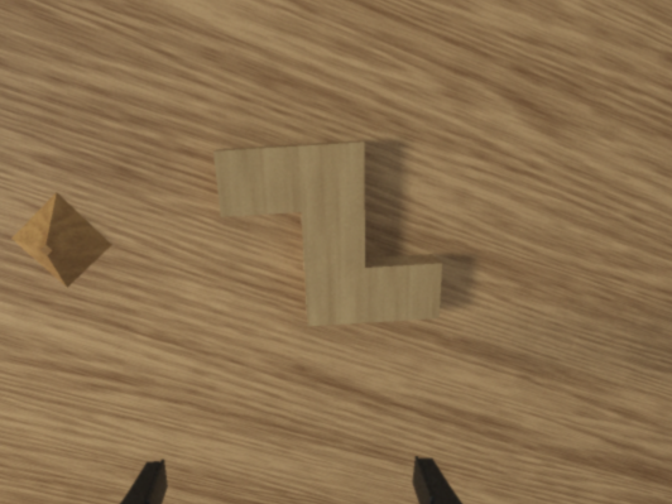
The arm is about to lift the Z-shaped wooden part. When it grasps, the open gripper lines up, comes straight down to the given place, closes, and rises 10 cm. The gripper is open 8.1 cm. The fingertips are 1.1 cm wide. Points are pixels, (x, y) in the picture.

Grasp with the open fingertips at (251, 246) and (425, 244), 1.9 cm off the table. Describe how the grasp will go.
The fingers miss it, and close on air.
